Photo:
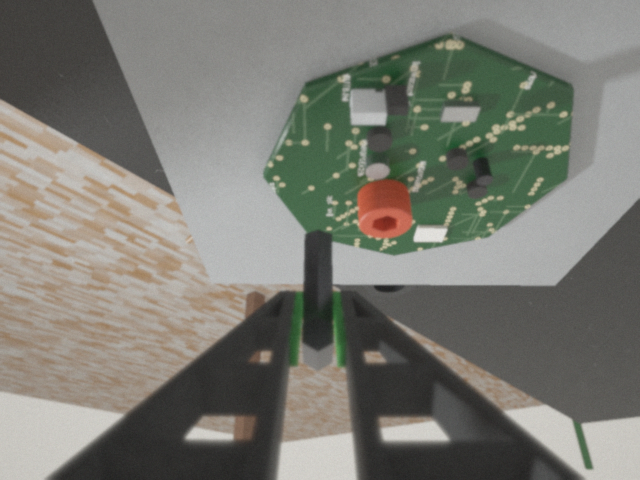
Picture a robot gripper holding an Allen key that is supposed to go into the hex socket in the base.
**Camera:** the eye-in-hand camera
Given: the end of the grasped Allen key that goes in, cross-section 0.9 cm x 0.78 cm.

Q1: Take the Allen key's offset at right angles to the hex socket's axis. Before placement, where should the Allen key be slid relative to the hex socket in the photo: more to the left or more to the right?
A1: It should be slid more to the right.
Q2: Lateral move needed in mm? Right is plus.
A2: 20.6 mm
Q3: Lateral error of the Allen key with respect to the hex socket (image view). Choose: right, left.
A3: Left
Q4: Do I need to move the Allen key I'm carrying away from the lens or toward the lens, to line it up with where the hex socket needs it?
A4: I need to move it away from the lens.
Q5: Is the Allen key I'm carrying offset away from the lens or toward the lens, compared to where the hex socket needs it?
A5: It's offset toward the lens.
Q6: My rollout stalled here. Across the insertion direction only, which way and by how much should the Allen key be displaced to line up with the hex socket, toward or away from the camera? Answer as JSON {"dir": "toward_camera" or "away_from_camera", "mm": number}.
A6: {"dir": "away_from_camera", "mm": 17.8}
